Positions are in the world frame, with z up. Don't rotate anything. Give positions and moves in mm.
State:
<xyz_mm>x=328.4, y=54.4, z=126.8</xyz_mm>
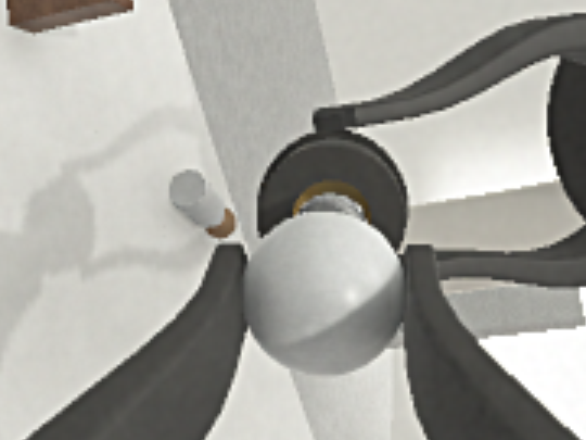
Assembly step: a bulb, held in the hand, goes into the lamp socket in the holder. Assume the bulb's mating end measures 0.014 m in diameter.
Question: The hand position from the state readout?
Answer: x=328.4, y=54.4, z=126.8
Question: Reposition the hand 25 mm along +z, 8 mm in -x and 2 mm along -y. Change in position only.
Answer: x=-8.0, y=-2.0, z=25.0
